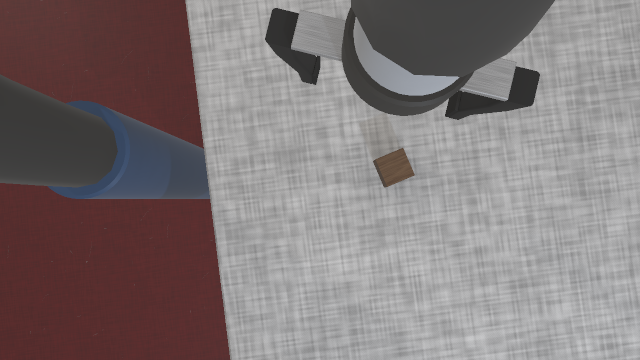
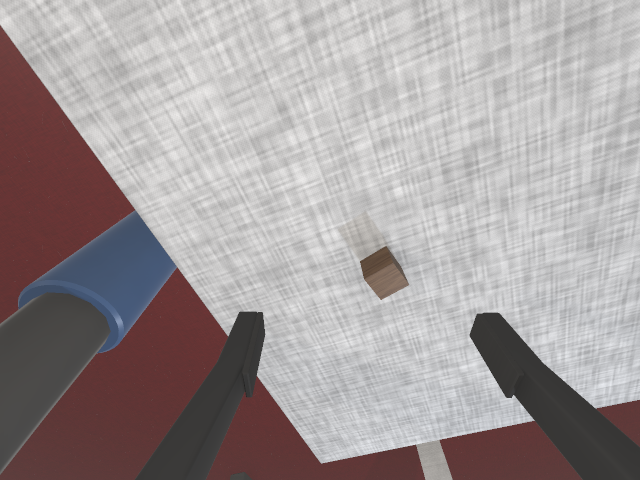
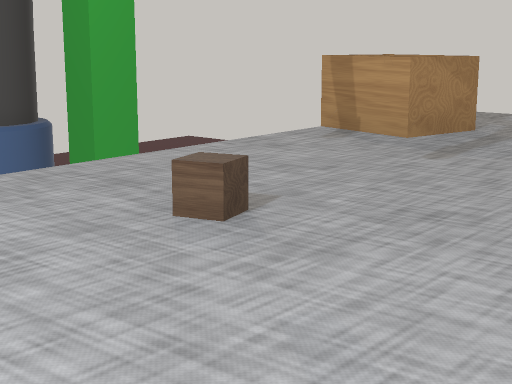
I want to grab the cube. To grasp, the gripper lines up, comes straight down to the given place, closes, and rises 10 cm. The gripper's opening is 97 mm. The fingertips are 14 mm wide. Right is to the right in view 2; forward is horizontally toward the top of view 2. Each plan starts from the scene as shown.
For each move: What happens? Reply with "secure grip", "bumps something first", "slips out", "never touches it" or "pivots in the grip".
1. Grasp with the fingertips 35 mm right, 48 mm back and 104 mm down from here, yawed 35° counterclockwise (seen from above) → secure grip
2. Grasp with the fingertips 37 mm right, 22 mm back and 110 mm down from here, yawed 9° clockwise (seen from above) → slips out
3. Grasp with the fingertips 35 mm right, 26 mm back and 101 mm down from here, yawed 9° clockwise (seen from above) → slips out
